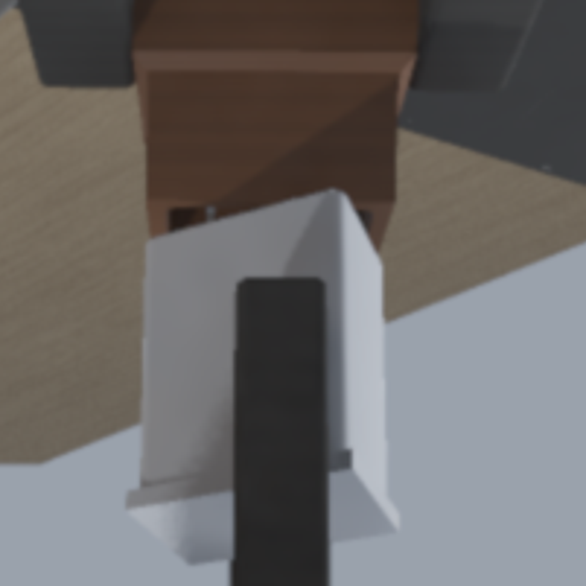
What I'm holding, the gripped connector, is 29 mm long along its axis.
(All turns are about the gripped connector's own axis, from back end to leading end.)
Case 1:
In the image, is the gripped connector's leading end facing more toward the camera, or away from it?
away
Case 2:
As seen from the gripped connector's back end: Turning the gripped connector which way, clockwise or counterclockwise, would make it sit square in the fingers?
clockwise
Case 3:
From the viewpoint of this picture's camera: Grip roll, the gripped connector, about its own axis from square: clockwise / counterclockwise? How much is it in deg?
counterclockwise, 23°
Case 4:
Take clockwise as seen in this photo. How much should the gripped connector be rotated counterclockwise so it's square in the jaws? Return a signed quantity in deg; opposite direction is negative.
-23
